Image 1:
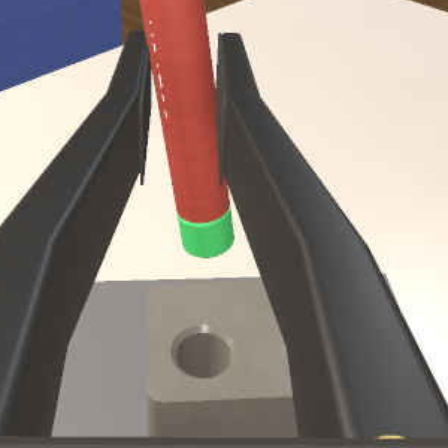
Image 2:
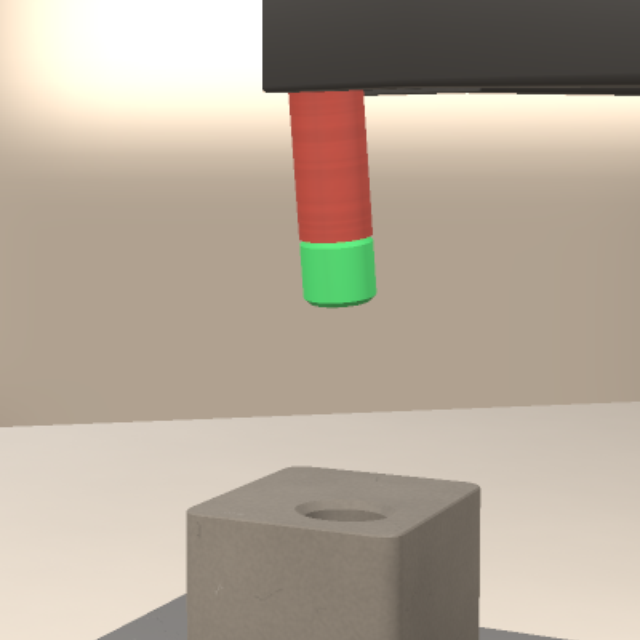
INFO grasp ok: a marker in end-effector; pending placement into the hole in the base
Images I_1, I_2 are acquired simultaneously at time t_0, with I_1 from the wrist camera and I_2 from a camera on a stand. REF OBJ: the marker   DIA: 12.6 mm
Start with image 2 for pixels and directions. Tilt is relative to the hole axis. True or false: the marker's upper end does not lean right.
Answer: true
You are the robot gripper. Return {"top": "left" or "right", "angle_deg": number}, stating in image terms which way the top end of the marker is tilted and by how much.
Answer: {"top": "left", "angle_deg": 4}
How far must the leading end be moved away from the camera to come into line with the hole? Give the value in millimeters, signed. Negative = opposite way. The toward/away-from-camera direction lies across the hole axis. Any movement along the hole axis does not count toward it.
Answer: 0
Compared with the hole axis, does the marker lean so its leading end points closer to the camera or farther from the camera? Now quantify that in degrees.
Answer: 8° farther
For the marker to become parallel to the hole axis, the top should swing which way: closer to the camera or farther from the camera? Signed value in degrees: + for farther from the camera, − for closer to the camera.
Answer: 8
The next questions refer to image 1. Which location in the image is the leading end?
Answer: (208, 242)
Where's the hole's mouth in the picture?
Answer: (203, 351)
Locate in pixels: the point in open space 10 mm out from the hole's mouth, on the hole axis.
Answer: (205, 324)
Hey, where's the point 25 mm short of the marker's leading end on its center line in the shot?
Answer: (195, 157)
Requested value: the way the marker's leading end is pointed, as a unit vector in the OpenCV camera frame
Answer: [0.12, 0.87, 0.48]
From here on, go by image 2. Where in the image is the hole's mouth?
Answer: (345, 510)
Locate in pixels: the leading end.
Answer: (340, 300)
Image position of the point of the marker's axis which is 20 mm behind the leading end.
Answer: (332, 186)
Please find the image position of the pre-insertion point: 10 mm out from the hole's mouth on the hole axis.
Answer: (345, 453)
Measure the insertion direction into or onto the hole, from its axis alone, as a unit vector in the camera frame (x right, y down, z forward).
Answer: [0.00, 1.00, 0.06]
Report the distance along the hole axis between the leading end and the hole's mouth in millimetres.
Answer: 36 mm
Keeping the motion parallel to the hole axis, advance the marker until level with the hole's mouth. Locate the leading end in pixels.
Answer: (339, 509)
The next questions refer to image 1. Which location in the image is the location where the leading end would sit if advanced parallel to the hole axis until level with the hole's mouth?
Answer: (203, 347)
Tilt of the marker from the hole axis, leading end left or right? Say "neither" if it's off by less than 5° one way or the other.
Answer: Right
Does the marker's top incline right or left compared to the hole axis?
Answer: Left
